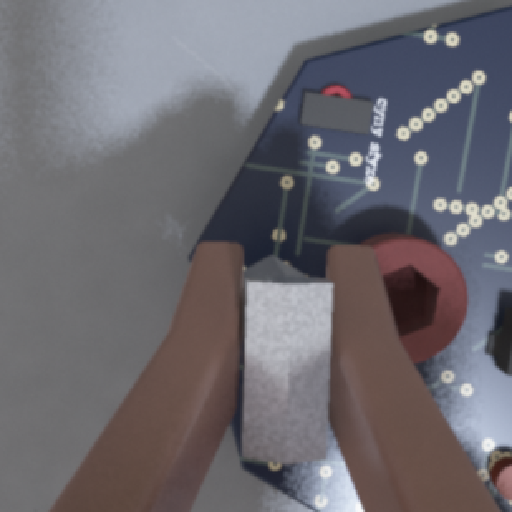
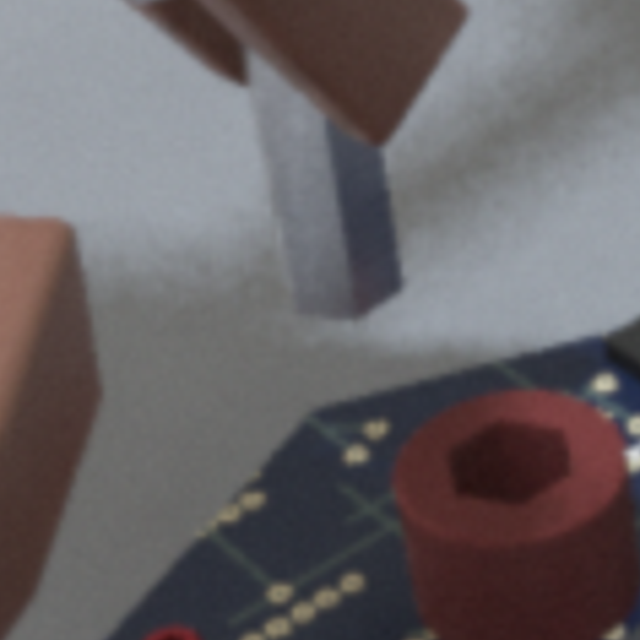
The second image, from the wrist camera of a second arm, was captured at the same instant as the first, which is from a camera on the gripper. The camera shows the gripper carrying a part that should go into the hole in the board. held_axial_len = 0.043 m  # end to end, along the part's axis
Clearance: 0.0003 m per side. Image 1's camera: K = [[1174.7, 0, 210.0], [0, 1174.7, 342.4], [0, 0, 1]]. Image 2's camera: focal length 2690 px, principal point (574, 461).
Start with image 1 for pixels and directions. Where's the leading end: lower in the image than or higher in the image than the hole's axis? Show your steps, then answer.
Leading end at (270, 291), hole at (404, 301)
Gap along the axis ≈ 6.9 mm
Pushed straight in, it lands at (269, 286)
Its miss has a component of 14.5 px up in the image
Scale that way ≈ 7.07 px/mm
Offset = 14.5 / 7.07 = 2.1 mm
Answer: higher
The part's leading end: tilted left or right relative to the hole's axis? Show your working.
Leading end at (270, 291)
30 mm back along its center line: (282, 318)
If it were straight, that would be at (274, 318)
The difference has a component of 8.1 px right
At about 9.11 px/mm, that's 8.1 / 9.11 = 0.9 mm
Its back end leans asin(0.9 / 30) = 2° that way, so its leading end points left
Answer: left
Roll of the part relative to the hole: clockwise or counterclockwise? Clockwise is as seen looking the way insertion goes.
counterclockwise
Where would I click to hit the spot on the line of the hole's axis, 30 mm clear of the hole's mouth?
(437, 329)
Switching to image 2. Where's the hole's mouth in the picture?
(509, 461)
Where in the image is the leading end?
(345, 289)
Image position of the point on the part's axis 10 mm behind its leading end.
(327, 186)
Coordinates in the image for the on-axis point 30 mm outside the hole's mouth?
(458, 131)
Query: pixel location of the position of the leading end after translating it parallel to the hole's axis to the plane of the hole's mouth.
(358, 358)
